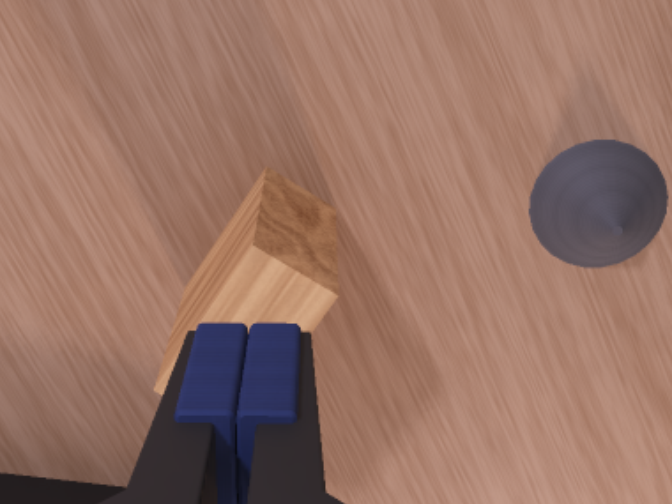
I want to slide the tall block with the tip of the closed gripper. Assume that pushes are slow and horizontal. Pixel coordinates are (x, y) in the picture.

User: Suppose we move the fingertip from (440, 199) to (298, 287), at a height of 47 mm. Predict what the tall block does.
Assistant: It slides along with almost no turn.
